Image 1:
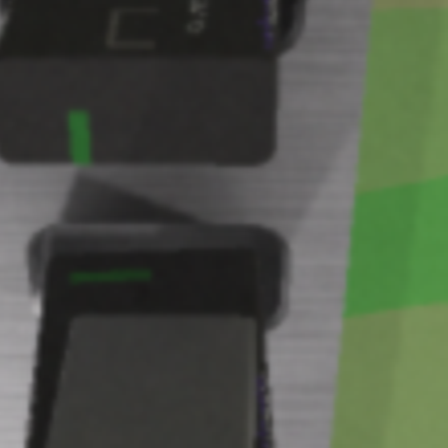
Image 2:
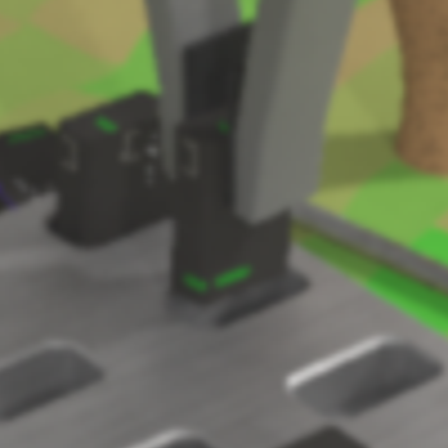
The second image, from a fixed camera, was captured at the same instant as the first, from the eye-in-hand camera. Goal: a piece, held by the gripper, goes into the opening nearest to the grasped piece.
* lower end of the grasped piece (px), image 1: (154,287)
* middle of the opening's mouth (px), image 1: (158,281)
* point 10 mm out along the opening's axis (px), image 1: (154,337)
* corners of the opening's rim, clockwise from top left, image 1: (30,228), (284,230), (279,331), (42,329)
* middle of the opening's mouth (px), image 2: (234,291)
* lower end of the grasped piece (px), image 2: (229,279)
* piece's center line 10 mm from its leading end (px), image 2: (231,235)
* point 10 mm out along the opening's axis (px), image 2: (235,249)
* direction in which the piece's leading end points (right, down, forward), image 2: [-0.02, 0.94, 0.33]
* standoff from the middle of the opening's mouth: 2.5 mm
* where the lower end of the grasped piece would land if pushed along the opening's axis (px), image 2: (229,290)
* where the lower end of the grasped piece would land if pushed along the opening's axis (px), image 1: (155,274)
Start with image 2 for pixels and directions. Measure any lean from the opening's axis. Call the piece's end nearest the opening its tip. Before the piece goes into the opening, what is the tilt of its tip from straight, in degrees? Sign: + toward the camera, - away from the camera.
+3°
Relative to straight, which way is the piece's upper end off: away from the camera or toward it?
Its upper end is off away from the camera.
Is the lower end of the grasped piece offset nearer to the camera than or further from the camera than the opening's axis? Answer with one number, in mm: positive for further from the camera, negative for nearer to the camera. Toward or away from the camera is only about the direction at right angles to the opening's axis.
0.5
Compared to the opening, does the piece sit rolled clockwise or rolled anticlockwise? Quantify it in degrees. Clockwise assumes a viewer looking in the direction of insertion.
2° anticlockwise
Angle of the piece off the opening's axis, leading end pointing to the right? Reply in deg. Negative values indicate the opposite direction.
-1
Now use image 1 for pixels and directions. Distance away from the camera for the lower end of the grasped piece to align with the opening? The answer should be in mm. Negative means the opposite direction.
1.0
